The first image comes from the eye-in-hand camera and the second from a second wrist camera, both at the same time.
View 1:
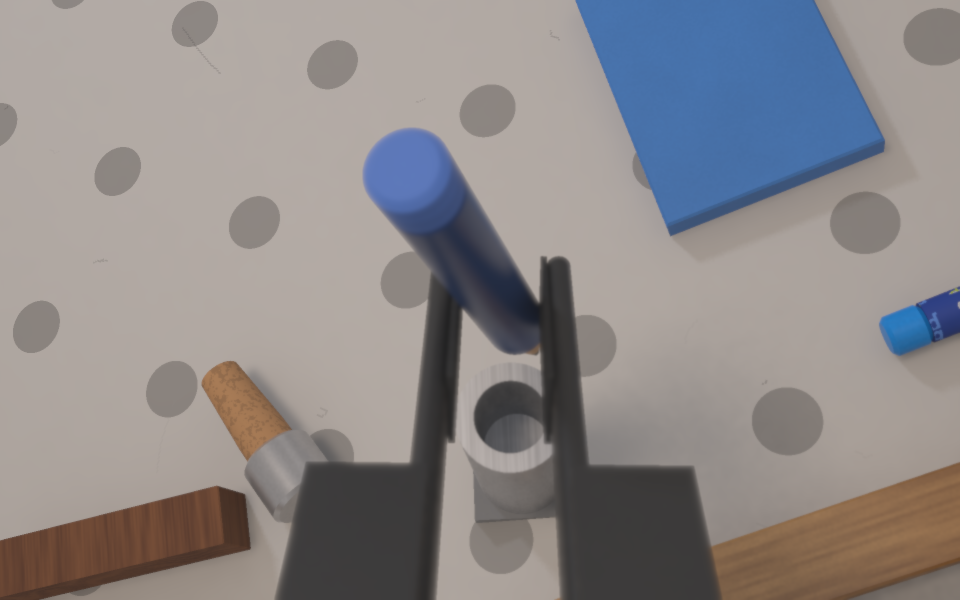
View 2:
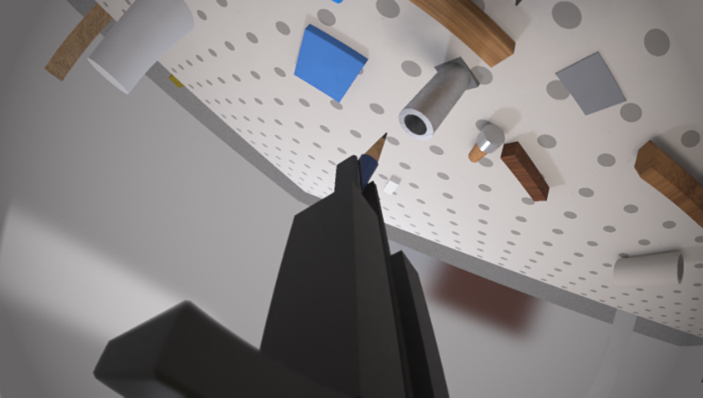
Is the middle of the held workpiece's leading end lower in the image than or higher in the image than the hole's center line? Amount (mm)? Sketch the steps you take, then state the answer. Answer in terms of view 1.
Leading end at (536, 352), hole at (510, 416)
Gap along the axis ≈ 12.2 mm
Pushed straight in, it lands at (537, 370)
Its miss has a component of 46.1 px up in the image
Scale that way ≈ 5.11 px/mm
Offset = 46.1 / 5.11 = 9.0 mm
So: 9.0 mm higher
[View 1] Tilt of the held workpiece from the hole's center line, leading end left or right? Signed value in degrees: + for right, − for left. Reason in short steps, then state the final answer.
Leading end at (536, 352)
50 mm back along its center line: (474, 266)
If it were straight, that would be at (526, 254)
The difference has a component of 52.4 px left
At about 7.17 px/mm, that's 52.4 / 7.17 = 7.3 mm
Its tail end leans asin(7.3 / 50) = 8° that way, so its leading end points right
So: 8
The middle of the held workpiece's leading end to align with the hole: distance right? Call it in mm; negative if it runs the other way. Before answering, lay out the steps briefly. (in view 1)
Leading end at (536, 352), hole at (510, 416)
Gap along the axis ≈ 12.2 mm
Pushed straight in, it lands at (537, 370)
Its miss has a component of 27.8 px right
Scale that way ≈ 5.25 px/mm
Offset = 27.8 / 5.25 = 5.3 mm
So: -5.3
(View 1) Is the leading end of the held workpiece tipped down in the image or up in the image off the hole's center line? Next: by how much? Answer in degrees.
1° up
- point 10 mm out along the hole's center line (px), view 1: (507, 404)
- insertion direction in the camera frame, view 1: [0.07, 0.32, 0.95]
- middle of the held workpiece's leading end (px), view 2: (386, 133)
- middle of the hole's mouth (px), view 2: (415, 125)
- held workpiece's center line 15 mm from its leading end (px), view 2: (373, 154)
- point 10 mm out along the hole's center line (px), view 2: (405, 136)
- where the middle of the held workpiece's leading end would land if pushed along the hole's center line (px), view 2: (398, 119)
